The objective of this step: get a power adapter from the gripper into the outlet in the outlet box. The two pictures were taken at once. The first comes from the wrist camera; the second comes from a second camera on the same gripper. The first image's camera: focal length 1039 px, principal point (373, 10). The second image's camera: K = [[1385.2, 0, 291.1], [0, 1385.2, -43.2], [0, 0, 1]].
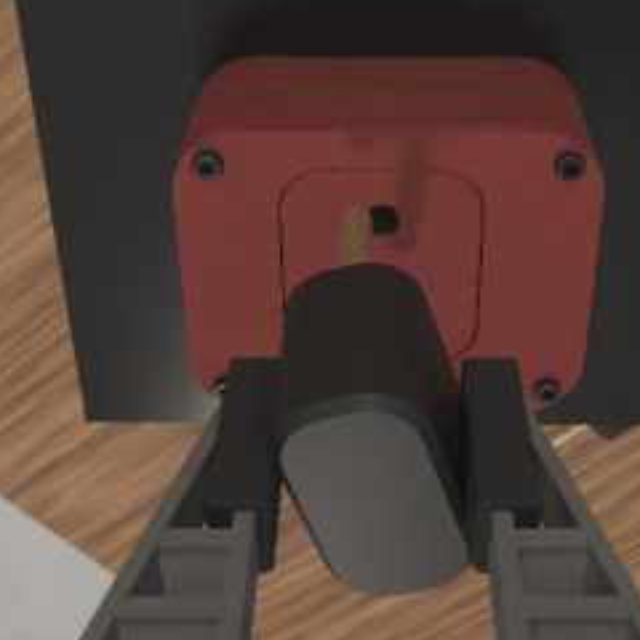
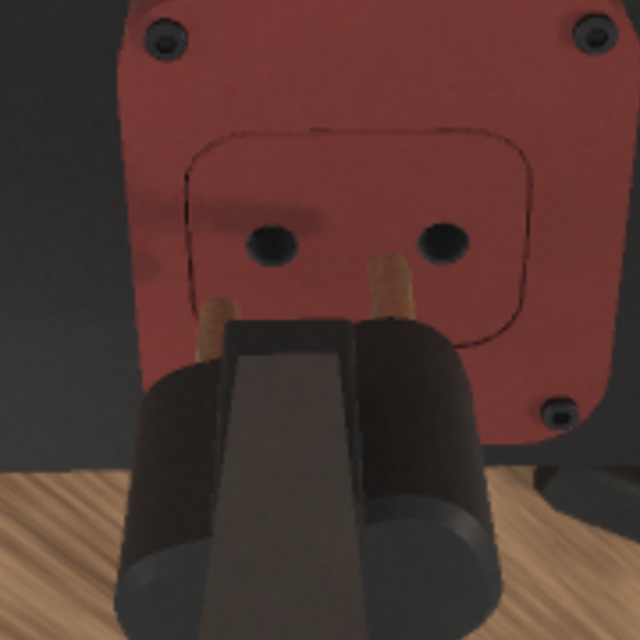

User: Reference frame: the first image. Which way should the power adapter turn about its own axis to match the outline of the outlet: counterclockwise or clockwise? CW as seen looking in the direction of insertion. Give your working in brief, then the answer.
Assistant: Across its tip, its midline runs from (362, 270) to (390, 263)
Matched to the outlet, that would run from (361, 266) to (390, 266)
So it's rolled about 17° counterclockwise
So: clockwise
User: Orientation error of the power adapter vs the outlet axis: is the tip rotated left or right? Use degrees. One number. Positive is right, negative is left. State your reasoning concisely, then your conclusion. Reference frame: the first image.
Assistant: Tip at (376, 266)
30 mm back along its center line: (376, 434)
If it were straight, that would be at (375, 434)
The difference has a component of 1.6 px right
At about 8.48 px/mm, that's 1.6 / 8.48 = 0.2 mm
Its rear end leans asin(0.2 / 30) = 0° that way
So: 0
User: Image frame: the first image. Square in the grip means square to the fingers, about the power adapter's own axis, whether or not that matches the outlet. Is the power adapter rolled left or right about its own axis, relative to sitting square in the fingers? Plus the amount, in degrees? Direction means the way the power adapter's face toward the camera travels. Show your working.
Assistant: Across its tip, its midline runs from (362, 270) to (390, 263)
Square in the fingers, that would run from (361, 266) to (390, 266)
So it's rolled about 17° left
So: left, 17°
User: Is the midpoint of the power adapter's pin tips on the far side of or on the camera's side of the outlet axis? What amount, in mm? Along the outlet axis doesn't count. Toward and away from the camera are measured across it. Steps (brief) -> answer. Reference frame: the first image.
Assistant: The first image: tip at (376, 266), outlet at (381, 271)
The second image: tip at (303, 287), outlet at (357, 244)
Let g be the gap along the axis, d the offset away from the first image's camera, and s the offset to the right in the first image
s ≈ -0.7 mm
In the first image it looks -0.6 mm out along the axis: 0.65 g + 0.76 d = -0.6
In the second image it looks -6.1 mm across the axis (right is positive): 1.0 d + 0.06 s = -6.1
Solving: g = 6.2 mm, d = -6.1 mm
So: camera's side, 6.1 mm
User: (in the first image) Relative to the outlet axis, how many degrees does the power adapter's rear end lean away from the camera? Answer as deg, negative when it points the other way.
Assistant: 0
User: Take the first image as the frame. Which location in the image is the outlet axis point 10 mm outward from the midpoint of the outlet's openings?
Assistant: (381, 317)
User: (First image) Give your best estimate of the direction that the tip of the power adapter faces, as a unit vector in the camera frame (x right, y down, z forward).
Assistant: [0.00, -0.44, 0.90]
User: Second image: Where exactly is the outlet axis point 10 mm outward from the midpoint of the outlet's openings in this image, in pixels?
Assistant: (361, 305)
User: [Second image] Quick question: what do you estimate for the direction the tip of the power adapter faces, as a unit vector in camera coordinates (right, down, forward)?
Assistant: [0.00, -0.44, 0.90]
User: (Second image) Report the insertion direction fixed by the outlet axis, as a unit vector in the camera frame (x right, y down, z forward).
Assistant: [0.00, -0.45, 0.90]
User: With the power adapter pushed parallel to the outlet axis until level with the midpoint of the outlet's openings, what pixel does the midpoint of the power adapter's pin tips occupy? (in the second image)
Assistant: (303, 250)
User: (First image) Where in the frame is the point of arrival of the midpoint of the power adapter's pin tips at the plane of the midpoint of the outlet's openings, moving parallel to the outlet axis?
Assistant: (376, 239)
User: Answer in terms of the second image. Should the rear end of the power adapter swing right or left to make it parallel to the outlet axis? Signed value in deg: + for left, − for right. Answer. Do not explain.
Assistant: 0
